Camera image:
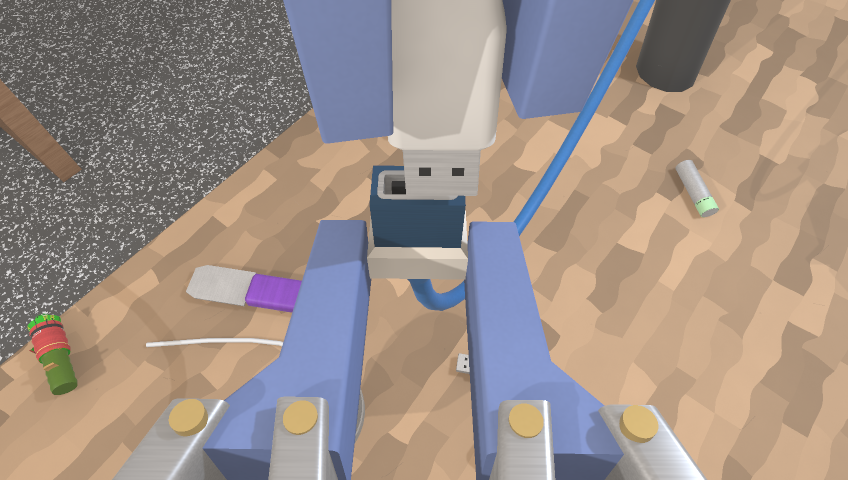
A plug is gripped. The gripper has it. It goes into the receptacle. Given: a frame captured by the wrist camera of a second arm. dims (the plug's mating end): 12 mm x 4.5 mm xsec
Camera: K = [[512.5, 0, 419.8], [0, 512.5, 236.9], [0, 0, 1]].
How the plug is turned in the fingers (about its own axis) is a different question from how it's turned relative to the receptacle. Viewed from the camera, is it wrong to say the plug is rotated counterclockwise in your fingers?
Yes
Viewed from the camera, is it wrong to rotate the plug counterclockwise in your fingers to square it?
No
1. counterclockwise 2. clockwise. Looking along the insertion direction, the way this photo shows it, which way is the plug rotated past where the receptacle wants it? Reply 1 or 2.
2
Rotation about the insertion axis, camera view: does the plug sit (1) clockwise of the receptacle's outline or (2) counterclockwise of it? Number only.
1
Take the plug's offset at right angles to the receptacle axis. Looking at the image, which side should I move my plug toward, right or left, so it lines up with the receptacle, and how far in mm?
Left, 4.2 mm
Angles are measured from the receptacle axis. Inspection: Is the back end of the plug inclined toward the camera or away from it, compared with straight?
The back end is inclined 3° away from the camera.
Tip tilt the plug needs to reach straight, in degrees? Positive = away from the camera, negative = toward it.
+3°
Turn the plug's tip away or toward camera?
away
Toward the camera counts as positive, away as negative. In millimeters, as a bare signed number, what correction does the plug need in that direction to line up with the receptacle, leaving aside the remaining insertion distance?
-3.1
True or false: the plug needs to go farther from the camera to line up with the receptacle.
True
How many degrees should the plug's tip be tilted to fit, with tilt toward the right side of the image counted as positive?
-2°
